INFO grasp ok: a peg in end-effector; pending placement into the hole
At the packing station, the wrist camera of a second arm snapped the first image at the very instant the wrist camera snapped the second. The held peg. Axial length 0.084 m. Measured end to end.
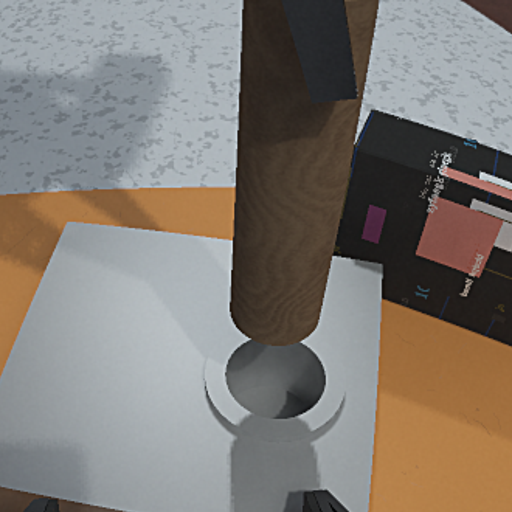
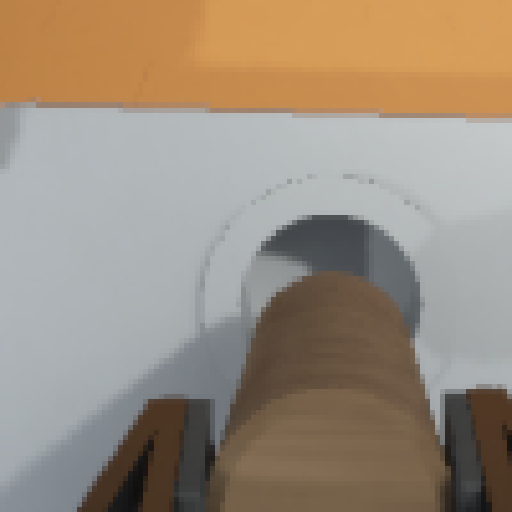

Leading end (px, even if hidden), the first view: (274, 314)
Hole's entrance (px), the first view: (275, 375)
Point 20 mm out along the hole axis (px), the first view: (283, 328)
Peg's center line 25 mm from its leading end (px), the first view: (284, 237)
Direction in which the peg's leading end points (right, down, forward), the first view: [0.01, 0.52, 0.86]
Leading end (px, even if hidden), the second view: (331, 349)
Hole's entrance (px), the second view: (330, 304)
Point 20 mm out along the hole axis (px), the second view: (331, 325)
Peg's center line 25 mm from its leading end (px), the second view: (331, 384)
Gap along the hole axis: 24.8 mm
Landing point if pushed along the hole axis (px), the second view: (330, 321)
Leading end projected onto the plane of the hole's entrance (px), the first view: (266, 374)
